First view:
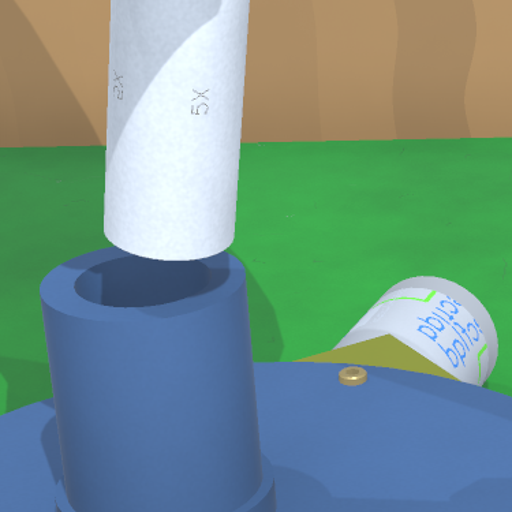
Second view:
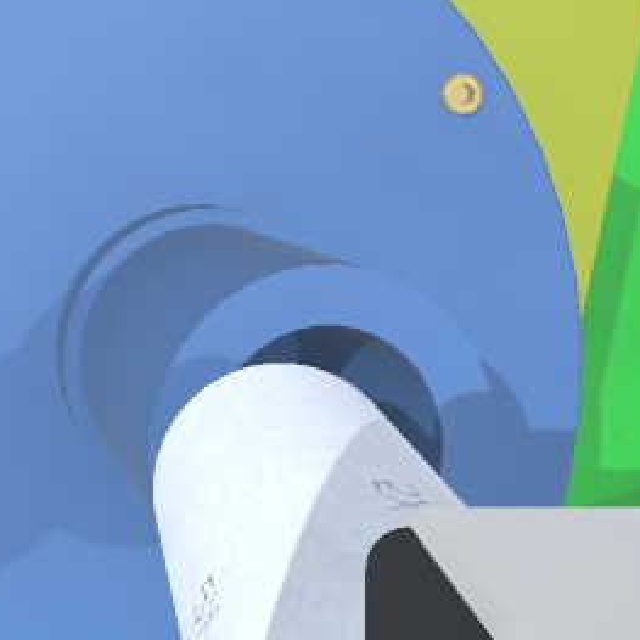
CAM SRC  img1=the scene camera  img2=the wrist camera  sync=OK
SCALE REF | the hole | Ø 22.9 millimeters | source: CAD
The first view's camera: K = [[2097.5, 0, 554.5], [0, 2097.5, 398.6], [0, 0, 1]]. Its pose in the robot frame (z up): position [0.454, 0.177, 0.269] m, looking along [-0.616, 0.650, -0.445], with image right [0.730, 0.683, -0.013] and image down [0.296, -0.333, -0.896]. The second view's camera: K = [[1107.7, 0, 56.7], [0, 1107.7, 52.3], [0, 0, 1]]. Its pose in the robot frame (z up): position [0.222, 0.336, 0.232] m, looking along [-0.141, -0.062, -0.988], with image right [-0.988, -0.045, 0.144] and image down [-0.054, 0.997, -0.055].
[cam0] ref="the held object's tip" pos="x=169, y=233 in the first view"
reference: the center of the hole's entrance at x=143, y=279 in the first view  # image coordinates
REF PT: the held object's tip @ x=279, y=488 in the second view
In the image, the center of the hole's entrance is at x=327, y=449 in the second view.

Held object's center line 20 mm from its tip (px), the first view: x=174, y=119
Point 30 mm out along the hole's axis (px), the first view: x=124, y=108
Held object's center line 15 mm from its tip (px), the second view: x=322, y=573
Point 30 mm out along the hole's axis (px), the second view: x=501, y=583
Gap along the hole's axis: 10.5 mm
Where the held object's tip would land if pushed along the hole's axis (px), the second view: x=240, y=450
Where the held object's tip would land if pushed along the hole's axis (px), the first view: x=175, y=292
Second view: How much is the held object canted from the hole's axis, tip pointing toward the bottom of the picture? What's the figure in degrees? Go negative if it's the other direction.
-3
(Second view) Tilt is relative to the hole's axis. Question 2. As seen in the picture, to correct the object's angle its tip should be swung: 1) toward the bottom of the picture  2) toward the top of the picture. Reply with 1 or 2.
1
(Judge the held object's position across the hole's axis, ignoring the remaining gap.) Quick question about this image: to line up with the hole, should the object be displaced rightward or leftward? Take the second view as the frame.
It should be displaced rightward.
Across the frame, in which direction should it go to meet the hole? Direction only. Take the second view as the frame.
right
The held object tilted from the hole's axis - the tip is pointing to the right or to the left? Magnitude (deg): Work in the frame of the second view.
8° right
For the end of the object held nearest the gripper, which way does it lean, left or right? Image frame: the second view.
left
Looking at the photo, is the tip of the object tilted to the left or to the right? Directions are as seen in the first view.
To the left.
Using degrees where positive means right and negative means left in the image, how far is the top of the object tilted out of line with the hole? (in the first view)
8°
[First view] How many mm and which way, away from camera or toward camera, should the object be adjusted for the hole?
6.8 mm away from the camera.
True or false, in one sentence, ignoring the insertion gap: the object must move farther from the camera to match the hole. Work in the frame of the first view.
True, it must move farther from the camera.
